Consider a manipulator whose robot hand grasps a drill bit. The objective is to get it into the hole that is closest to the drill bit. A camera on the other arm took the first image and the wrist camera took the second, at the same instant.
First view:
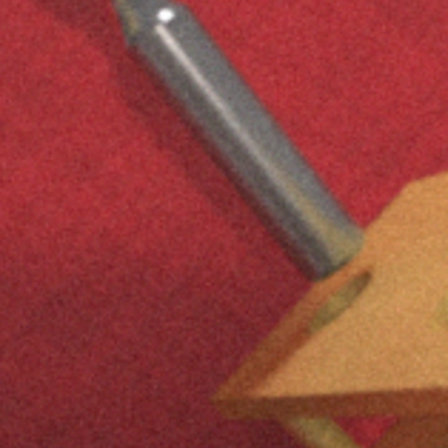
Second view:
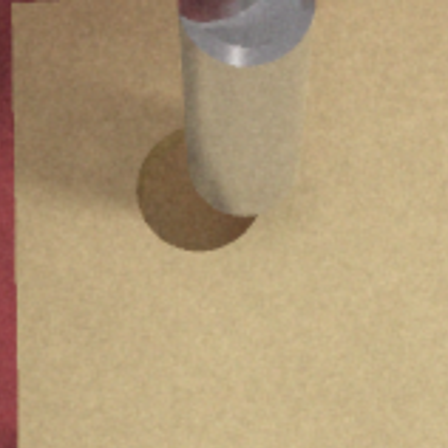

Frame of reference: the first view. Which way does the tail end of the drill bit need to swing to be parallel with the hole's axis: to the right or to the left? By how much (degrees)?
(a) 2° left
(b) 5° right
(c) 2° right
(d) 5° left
d
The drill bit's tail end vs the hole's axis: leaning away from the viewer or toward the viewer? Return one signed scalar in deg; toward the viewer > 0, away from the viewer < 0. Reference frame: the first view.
-1
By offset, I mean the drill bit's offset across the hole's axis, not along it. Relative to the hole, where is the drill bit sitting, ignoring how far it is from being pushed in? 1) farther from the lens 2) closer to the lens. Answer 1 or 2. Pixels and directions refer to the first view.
1
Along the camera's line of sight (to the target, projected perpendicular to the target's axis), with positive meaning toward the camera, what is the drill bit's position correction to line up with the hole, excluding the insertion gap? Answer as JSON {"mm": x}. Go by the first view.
{"mm": 2}
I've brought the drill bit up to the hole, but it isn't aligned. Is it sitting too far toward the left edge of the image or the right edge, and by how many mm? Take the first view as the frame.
The right edge, 3 mm
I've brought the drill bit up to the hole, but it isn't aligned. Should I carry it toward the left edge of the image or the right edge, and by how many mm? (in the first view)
The left edge, 3 mm
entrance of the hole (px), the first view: [338, 303]
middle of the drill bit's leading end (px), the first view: [340, 263]
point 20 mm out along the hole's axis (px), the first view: [222, 180]
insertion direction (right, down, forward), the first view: [0.65, 0.71, 0.26]
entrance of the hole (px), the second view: [200, 188]
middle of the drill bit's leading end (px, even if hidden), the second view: [243, 164]
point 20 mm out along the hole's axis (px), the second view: [170, 106]
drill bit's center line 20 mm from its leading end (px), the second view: [245, 78]
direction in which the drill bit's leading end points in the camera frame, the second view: [0.00, 0.03, 1.00]
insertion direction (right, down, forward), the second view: [0.10, 0.03, 0.99]
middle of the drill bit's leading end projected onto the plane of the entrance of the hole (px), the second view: [247, 175]
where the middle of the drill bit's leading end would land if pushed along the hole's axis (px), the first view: [357, 280]
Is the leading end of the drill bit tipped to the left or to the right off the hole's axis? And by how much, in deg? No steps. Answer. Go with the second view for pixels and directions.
5° left
